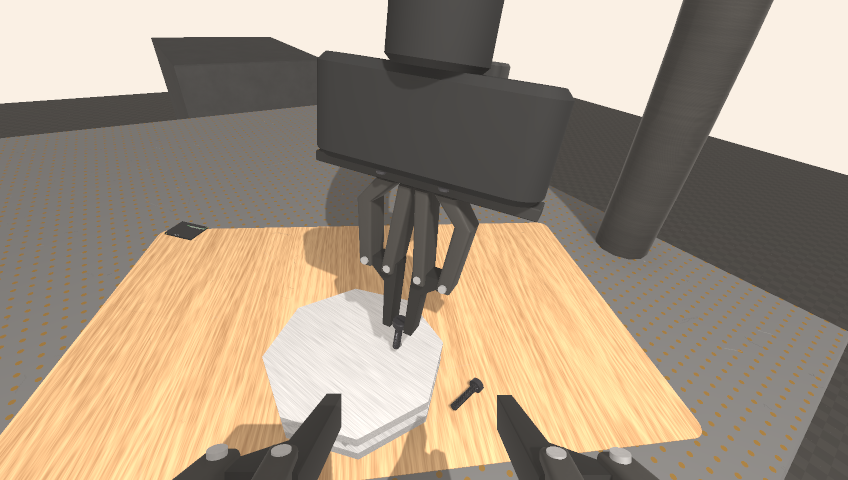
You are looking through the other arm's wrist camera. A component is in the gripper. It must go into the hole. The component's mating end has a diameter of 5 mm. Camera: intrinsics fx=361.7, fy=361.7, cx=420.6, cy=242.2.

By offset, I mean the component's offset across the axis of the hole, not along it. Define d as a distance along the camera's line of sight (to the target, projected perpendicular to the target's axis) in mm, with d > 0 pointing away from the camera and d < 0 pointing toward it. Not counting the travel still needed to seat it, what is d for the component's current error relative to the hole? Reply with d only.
-7

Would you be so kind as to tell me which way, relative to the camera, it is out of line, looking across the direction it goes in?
Toward the camera

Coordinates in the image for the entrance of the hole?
(398, 344)

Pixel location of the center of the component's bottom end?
(396, 346)

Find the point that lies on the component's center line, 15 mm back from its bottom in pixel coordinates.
(398, 332)

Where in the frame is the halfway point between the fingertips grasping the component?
(400, 324)

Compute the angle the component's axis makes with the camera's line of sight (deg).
37

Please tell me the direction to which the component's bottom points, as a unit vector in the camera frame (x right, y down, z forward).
[-0.15, 0.79, 0.60]

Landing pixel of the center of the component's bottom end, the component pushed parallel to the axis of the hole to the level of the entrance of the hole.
(395, 352)

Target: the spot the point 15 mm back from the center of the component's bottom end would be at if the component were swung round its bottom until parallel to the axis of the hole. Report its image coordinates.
(396, 331)
